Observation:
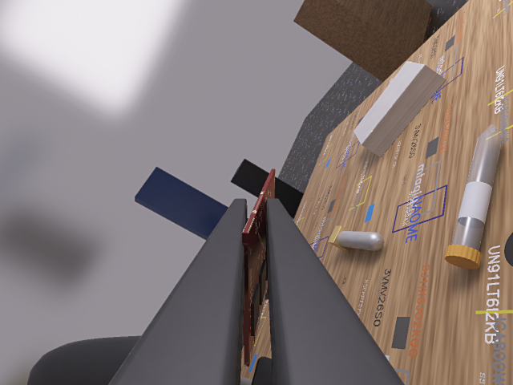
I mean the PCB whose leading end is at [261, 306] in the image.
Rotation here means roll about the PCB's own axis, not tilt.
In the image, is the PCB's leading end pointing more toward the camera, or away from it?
away
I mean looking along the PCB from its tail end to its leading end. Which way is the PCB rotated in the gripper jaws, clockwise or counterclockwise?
clockwise
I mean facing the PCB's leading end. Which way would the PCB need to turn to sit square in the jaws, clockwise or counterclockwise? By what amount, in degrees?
clockwise, 10°
